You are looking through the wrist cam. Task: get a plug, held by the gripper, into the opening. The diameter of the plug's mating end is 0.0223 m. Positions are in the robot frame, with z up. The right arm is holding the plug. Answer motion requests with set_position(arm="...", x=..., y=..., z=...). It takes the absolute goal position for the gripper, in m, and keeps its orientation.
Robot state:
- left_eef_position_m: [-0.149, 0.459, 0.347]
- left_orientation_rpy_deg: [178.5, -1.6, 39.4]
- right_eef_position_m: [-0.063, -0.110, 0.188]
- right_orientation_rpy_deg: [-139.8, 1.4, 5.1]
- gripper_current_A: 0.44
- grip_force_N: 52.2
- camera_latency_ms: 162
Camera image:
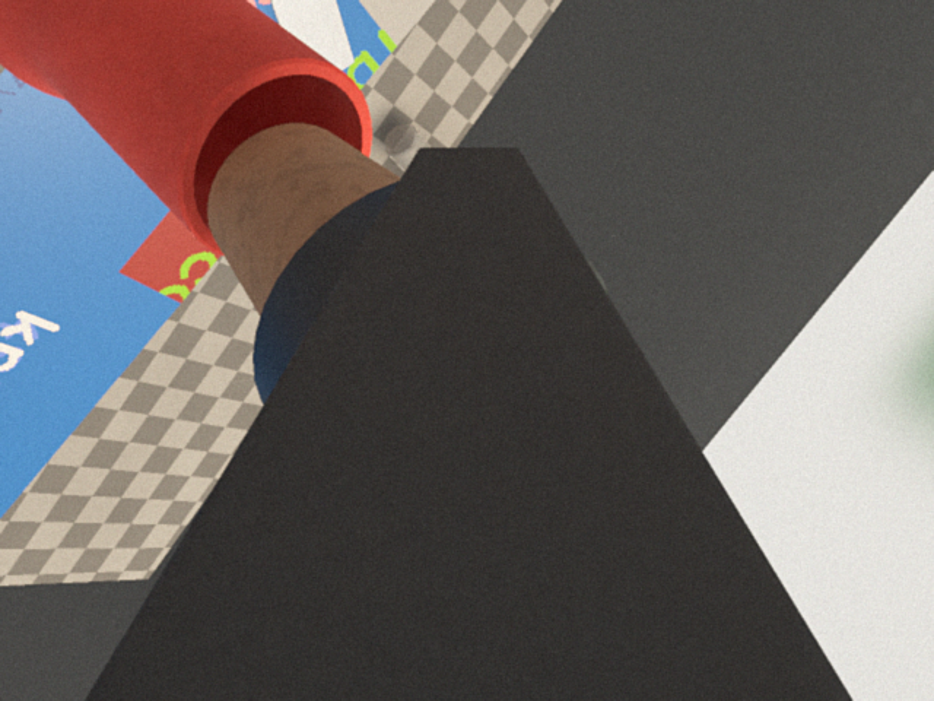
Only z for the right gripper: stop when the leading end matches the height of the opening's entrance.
set_position(arm="right", x=-0.063, y=-0.110, z=0.185)

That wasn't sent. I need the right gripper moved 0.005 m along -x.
set_position(arm="right", x=-0.068, y=-0.110, z=0.188)
